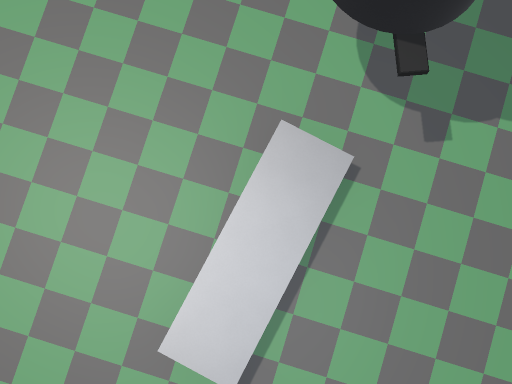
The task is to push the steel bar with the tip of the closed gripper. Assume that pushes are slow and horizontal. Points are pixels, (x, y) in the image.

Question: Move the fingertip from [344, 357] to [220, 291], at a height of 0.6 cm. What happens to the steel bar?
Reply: It slides, and turns clockwise by about 30° (seen from above).
